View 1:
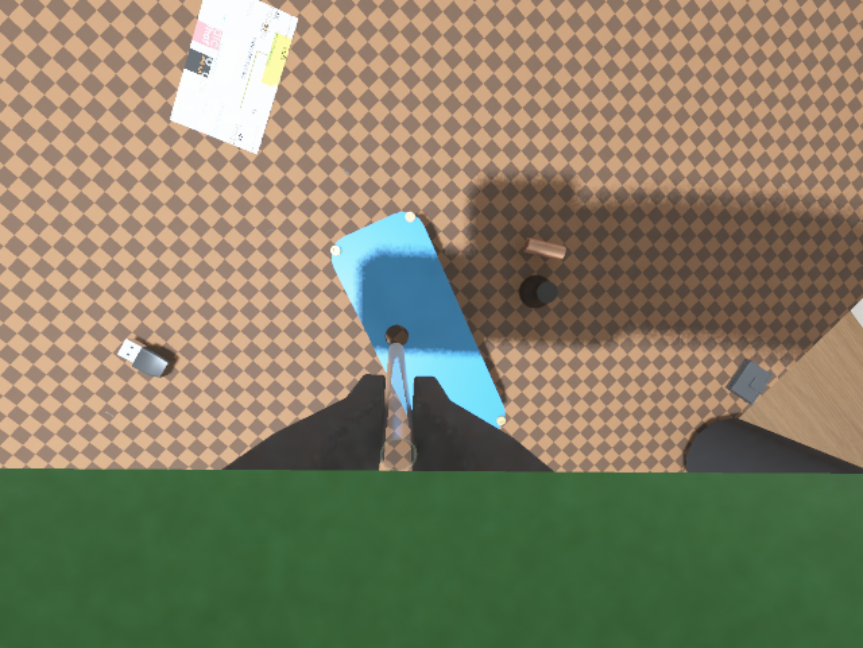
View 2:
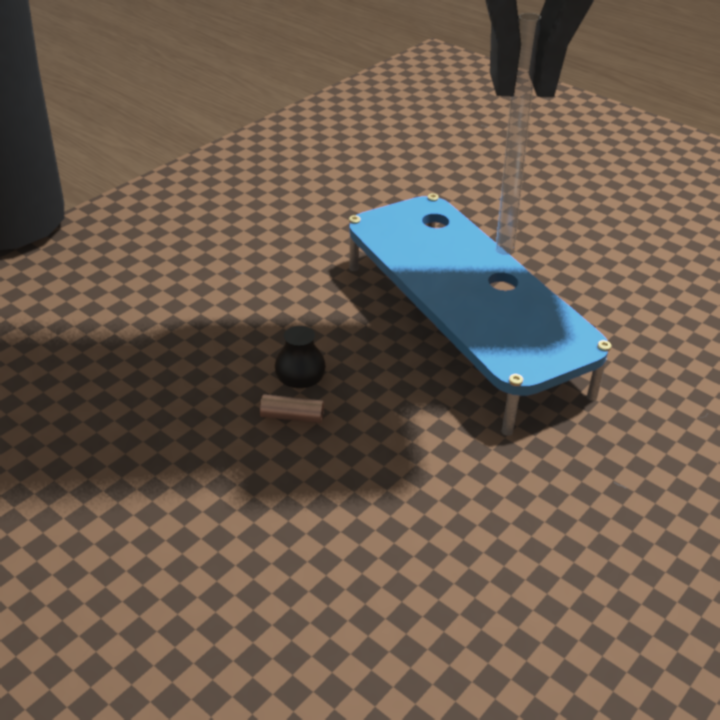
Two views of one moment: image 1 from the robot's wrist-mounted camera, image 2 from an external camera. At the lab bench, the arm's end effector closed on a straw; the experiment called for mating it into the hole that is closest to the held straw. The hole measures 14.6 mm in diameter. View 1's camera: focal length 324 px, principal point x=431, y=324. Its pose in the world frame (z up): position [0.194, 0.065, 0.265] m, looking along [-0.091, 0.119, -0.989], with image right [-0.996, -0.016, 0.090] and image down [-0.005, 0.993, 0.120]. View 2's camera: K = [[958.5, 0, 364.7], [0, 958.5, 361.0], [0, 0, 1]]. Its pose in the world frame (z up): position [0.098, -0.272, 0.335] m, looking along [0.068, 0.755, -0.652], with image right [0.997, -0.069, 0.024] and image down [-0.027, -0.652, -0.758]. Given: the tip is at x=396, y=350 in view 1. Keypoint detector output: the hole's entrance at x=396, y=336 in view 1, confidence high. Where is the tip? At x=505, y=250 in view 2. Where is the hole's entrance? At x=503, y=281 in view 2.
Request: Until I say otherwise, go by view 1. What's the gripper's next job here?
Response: Move the straw 6 mm up in the image. Then slide it straight in.
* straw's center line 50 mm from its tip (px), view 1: x=396, y=377
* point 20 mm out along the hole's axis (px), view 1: x=396, y=342
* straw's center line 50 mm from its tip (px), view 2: x=515, y=154
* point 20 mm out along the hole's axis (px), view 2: x=508, y=246
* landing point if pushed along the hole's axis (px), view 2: x=501, y=274
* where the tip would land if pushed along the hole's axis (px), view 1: x=396, y=345
